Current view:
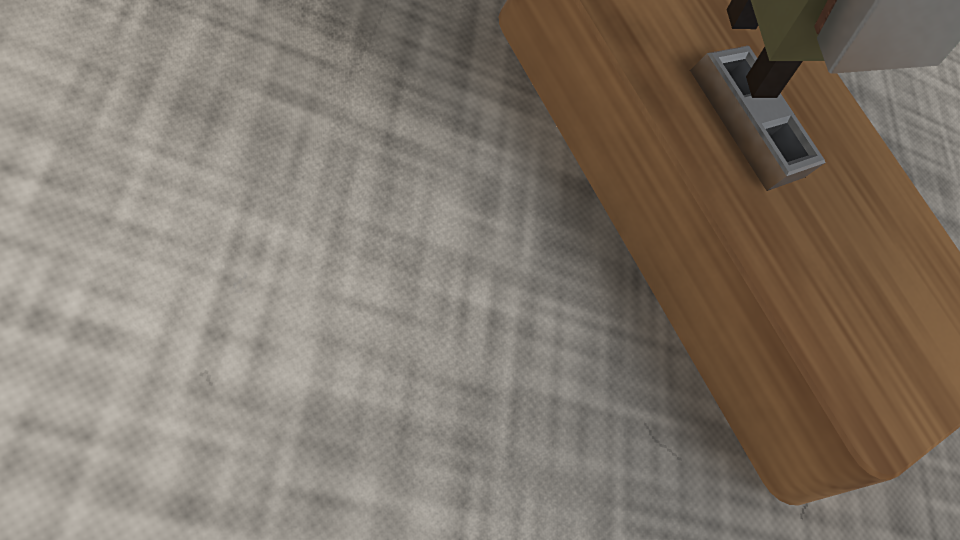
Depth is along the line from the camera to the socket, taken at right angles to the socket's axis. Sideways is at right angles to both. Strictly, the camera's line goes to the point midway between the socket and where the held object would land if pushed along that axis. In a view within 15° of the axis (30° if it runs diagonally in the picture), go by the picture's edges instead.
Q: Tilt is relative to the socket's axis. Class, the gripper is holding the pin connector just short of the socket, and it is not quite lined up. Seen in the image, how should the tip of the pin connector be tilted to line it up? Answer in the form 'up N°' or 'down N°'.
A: up 11°

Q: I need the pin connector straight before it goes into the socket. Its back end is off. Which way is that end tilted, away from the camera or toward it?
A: Toward the camera.

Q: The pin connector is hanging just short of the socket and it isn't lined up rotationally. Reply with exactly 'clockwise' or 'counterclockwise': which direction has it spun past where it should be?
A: clockwise

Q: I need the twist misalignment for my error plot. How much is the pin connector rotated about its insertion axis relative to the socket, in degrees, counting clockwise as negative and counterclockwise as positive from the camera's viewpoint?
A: -24°

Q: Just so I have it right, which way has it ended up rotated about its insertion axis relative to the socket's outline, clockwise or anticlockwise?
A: Clockwise

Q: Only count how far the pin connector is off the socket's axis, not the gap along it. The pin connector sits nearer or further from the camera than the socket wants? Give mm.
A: Nearer, 5.2 mm.

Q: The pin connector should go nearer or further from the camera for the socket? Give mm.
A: Further, 5.2 mm.

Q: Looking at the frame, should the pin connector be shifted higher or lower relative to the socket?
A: Lower

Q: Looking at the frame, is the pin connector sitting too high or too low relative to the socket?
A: Too high
